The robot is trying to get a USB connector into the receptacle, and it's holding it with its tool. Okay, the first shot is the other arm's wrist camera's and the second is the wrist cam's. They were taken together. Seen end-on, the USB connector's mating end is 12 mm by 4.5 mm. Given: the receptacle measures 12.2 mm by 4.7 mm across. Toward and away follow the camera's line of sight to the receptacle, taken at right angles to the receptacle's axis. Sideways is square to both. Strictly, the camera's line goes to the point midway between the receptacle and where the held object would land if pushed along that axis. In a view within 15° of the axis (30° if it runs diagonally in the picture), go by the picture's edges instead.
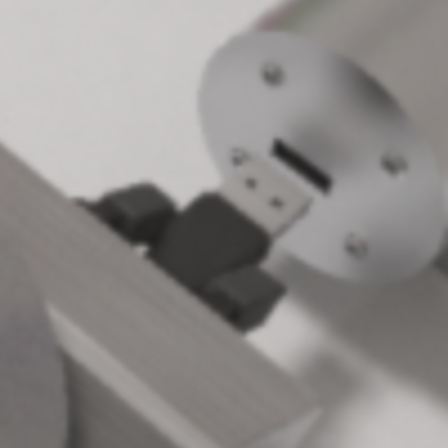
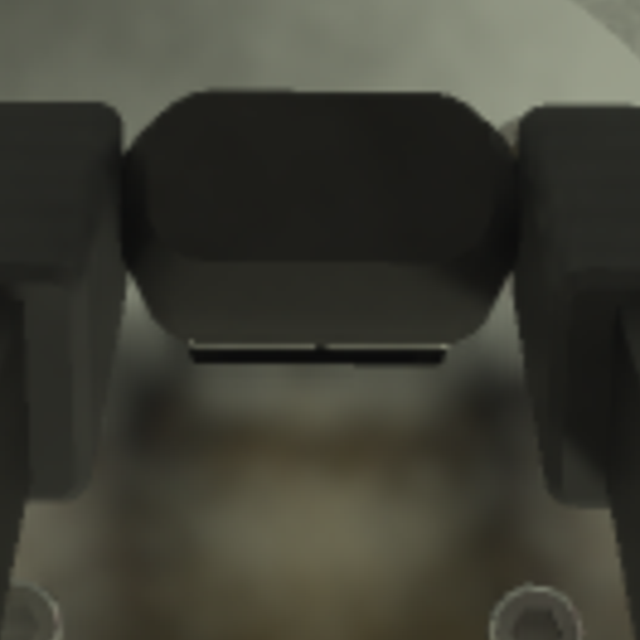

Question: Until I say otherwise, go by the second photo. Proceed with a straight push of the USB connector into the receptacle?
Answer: Yes. It's lined up and straight, so slide it straight in.
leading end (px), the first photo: [282, 182]
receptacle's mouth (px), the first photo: [301, 166]
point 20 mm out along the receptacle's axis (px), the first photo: [225, 233]
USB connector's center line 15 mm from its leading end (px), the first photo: [224, 232]
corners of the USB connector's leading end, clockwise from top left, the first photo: [256, 152], [315, 196], [308, 213], [250, 169]
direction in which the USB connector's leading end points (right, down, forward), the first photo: [0.71, -0.54, 0.45]
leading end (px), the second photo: [319, 299]
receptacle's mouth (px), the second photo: [317, 315]
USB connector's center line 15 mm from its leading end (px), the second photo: [319, 245]
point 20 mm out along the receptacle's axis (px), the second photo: [317, 244]
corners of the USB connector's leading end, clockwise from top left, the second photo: [190, 250], [449, 252], [450, 349], [188, 347]
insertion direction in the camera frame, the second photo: [0.02, 0.24, 0.97]
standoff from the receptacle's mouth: 5.1 mm
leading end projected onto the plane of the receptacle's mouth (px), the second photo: [319, 315]
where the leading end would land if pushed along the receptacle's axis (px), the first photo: [301, 166]
